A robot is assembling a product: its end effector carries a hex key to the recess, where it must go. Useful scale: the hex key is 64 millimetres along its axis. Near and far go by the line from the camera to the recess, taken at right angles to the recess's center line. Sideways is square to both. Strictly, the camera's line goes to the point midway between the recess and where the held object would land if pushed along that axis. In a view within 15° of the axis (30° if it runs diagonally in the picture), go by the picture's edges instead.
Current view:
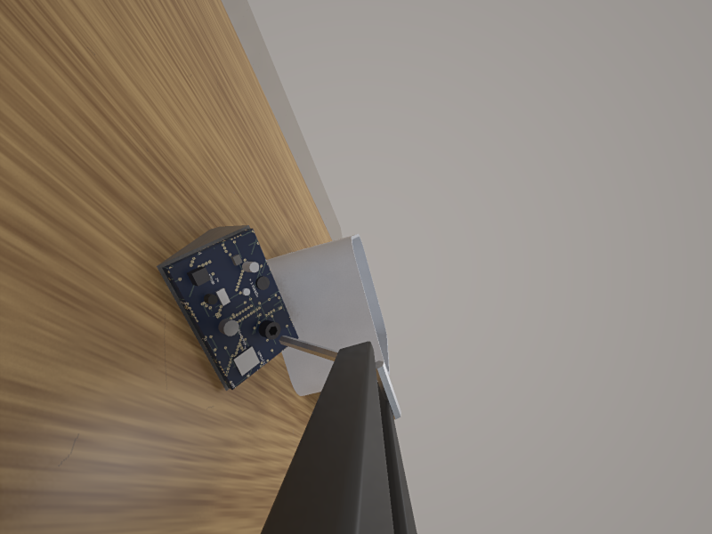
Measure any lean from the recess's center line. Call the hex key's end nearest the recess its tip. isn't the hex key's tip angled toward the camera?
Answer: no
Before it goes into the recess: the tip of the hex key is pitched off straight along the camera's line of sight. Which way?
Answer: Away from the lens
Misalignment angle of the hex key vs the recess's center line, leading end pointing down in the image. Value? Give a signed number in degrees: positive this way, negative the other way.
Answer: +1.4
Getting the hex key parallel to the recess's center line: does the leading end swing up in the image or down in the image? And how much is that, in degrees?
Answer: Up, 1.4°
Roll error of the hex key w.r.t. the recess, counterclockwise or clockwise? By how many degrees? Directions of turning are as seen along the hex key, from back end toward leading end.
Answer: Can't tell exactly from this view: probably between 21.0° clockwise and 10.0° counterclockwise. I'd look again from closer, or from another side.
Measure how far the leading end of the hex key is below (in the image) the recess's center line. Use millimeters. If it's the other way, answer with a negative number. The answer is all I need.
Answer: +2.5
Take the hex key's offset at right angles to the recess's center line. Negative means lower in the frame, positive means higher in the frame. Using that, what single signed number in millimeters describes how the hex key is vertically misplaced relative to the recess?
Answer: -2.5 mm
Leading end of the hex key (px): (282, 339)
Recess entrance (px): (273, 330)
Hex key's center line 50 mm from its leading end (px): (356, 362)
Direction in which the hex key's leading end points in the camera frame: [-0.72, -0.03, 0.70]
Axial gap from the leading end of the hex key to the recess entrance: 8.4 mm
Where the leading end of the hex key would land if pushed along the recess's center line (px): (273, 336)
